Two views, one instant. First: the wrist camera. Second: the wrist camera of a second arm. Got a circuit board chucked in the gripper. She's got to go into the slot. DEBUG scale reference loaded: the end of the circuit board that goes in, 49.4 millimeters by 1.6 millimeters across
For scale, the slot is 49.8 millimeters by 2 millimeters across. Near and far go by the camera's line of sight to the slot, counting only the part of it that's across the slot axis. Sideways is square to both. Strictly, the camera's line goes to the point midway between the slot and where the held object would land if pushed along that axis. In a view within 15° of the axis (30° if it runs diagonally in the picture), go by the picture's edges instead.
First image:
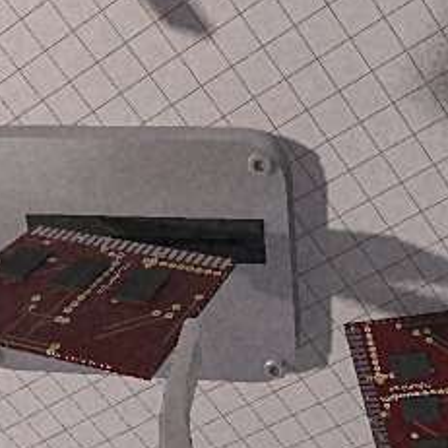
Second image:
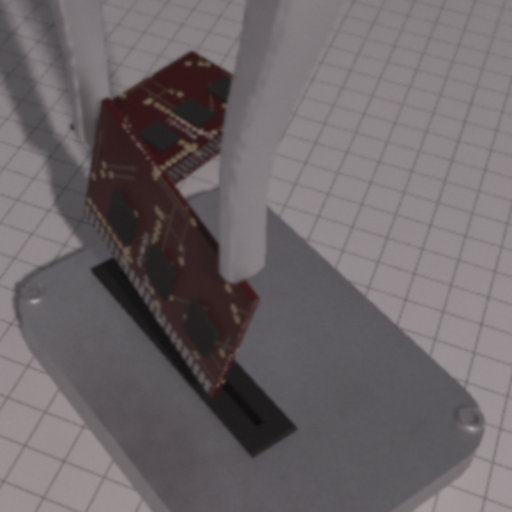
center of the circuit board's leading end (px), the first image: [132, 244]
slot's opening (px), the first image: [143, 240]
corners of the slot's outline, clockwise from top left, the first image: [46, 234], [242, 239], [243, 247], [48, 241]
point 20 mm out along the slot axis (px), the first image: [111, 287]
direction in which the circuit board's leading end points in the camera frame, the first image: [0.30, -0.35, 0.89]
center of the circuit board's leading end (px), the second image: [147, 299]
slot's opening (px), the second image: [187, 341]
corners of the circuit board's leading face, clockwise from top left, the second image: [84, 214], [91, 211], [216, 393], [209, 396]
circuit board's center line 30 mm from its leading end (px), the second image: [171, 212]
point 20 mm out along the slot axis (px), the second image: [192, 280]
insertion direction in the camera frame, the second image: [-0.04, 0.69, 0.72]
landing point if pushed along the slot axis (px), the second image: [145, 346]
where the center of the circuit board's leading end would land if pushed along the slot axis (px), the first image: [155, 210]

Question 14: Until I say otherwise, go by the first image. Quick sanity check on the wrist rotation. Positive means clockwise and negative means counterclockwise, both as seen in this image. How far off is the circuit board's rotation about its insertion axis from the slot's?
2°

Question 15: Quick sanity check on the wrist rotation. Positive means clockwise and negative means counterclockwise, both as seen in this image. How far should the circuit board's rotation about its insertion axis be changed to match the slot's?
-2°

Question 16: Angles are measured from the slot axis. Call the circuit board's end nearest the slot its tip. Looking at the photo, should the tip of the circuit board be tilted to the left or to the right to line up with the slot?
To the left.

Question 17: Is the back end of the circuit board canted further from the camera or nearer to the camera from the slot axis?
further

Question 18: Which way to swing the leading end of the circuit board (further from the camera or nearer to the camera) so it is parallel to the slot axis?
further

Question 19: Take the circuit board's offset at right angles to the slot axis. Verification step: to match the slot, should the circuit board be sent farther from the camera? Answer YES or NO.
YES

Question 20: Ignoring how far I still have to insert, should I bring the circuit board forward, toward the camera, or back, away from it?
I should bring it back.

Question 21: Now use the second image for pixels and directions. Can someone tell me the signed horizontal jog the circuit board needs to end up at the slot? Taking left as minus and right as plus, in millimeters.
+9.0 mm

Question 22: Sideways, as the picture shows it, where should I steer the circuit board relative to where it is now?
Further right
